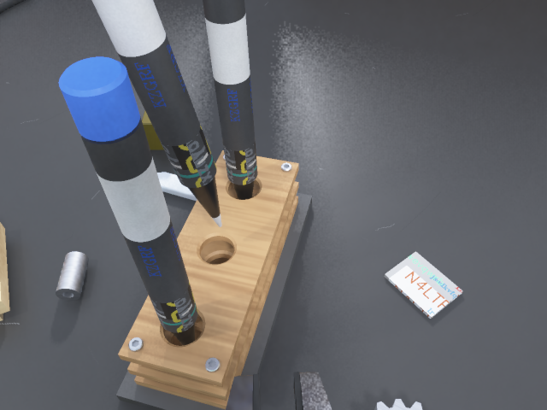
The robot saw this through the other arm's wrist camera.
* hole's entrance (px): [216, 248]
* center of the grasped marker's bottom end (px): [220, 225]
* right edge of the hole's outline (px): [234, 244]
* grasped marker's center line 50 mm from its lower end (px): [186, 146]
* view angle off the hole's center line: 37.1°
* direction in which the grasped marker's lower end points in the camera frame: [0.16, 0.60, 0.78]
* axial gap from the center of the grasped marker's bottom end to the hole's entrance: 15.4 mm
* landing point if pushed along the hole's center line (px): [223, 246]
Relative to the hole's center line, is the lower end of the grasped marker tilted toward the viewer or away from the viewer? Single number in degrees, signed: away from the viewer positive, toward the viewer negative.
1.4
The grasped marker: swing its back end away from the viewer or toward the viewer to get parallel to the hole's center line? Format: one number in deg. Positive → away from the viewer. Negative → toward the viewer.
1.4
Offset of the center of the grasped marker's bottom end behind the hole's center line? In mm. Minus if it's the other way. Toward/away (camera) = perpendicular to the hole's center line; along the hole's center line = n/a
0.4
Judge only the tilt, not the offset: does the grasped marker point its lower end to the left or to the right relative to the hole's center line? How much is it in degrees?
right, 8.2°
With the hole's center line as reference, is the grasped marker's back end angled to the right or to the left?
left
